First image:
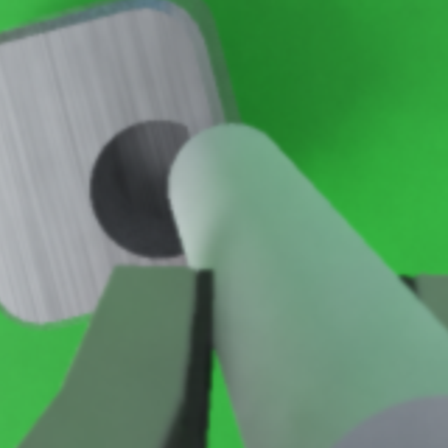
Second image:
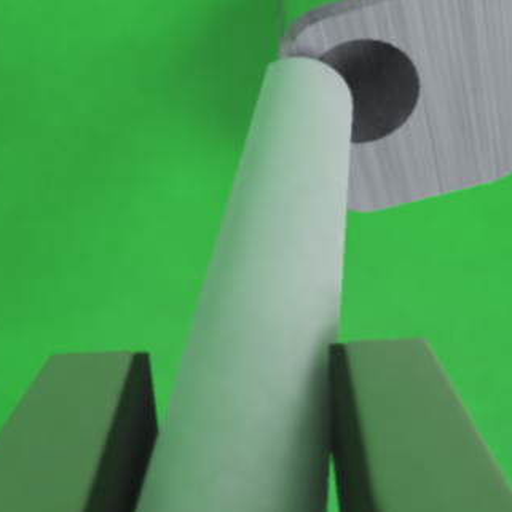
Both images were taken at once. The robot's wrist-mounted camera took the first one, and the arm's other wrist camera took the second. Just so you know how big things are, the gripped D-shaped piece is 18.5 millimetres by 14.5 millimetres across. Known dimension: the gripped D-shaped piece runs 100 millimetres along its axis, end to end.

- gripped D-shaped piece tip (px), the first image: [230, 185]
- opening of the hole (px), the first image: [158, 189]
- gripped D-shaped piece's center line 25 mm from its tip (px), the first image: [254, 228]
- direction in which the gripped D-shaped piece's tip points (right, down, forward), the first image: [-0.12, 0.01, 0.99]
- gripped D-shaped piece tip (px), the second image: [299, 104]
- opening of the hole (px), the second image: [360, 94]
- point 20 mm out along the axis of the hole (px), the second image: [378, 159]
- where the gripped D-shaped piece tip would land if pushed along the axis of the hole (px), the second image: [299, 101]
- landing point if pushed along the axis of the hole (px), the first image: [230, 184]

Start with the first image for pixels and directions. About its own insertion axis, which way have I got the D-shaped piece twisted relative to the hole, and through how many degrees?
Clockwise, through 16 degrees.

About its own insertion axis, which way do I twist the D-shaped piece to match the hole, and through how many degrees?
Counterclockwise, through 16 degrees.

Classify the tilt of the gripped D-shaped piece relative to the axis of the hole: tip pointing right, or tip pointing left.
left

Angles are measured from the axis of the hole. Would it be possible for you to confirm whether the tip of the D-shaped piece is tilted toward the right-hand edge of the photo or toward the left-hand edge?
It is tilted toward the left-hand edge.

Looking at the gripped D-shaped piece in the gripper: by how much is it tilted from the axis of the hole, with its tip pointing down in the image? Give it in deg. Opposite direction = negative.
1

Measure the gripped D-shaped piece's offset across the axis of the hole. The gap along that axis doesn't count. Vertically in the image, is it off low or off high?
High

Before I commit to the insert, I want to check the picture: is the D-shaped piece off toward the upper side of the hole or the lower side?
It's off toward the upper side in the picture.

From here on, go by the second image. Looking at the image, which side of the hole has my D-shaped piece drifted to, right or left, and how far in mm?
Left, 11 mm

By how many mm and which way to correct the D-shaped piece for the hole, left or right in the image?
11 mm right
